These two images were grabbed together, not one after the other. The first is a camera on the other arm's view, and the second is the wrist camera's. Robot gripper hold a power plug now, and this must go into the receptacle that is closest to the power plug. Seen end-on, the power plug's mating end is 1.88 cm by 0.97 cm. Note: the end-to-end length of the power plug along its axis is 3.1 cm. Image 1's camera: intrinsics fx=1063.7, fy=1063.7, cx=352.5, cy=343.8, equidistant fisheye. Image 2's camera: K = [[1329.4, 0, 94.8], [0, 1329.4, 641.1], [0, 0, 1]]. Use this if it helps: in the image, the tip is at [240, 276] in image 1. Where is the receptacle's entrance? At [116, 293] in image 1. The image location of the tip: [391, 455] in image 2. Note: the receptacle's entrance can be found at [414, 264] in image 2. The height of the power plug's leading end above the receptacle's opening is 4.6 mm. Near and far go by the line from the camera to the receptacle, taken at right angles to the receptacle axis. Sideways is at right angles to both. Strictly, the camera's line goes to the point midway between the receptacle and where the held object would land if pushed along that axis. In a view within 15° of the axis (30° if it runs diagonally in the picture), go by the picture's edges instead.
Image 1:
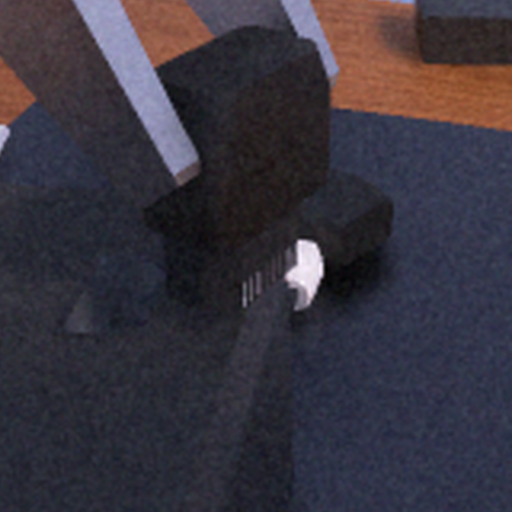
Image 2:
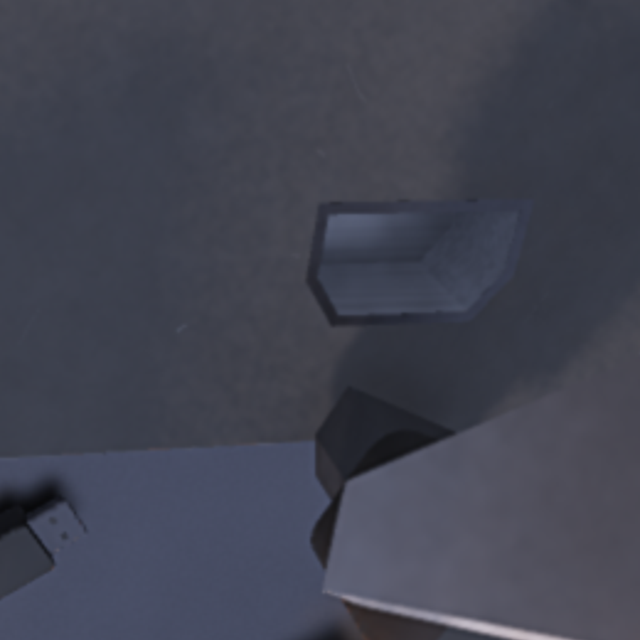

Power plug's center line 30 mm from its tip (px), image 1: [235, 69]
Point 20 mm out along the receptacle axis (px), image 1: [100, 167]
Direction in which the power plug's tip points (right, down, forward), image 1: [-0.04, 0.79, 0.61]
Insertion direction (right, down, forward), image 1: [-0.02, 0.78, 0.62]
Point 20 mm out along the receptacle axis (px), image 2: [508, 363]
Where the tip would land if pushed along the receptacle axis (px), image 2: [374, 431]
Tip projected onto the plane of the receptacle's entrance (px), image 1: [242, 304]
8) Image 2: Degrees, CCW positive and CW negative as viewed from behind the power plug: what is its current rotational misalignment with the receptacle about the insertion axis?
-25°
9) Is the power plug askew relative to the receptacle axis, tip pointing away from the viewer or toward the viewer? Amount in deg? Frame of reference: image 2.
Toward, 1°
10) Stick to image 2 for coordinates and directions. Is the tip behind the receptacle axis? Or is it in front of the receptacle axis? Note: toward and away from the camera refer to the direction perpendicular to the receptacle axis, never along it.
Behind
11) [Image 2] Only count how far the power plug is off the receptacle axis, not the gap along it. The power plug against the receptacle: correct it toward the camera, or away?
toward the camera
